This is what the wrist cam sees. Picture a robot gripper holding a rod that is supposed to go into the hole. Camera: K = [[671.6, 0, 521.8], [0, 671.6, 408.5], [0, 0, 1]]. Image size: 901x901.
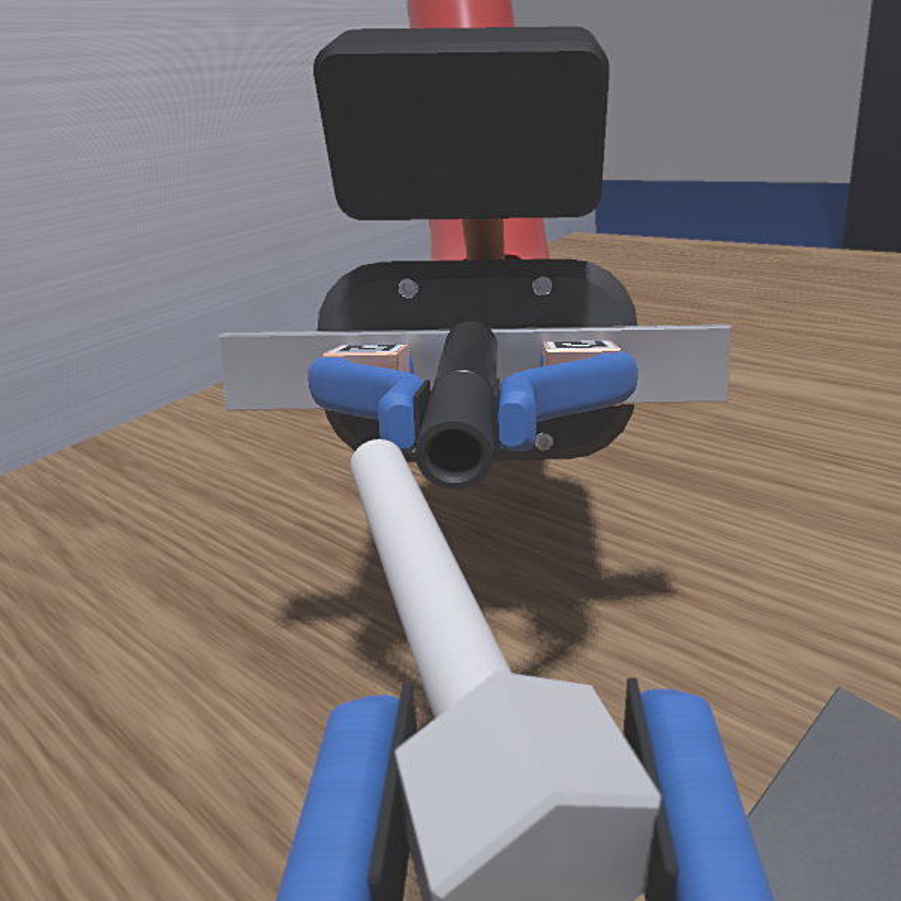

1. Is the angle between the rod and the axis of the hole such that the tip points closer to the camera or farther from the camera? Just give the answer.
farther
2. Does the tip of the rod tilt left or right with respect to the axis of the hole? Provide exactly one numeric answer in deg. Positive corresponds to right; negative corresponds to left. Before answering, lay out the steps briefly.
Tip at (375, 460)
50 mm back along its center line: (481, 713)
If it were straight, that would be at (266, 750)
The difference has a component of 198.7 px right
At about 11.78 px/mm, that's 198.7 / 11.78 = 16.9 mm
Its rear end leans asin(16.9 / 50) = 20° that way, so its tip points left
So: -20
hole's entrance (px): (454, 456)
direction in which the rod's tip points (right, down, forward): [-0.37, -0.38, 0.85]
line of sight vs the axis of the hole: 29°
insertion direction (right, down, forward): [-0.02, -0.41, 0.91]
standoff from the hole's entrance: 1.7 mm
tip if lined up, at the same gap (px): (453, 461)
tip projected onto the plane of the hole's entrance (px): (377, 455)
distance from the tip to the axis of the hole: 11.7 mm
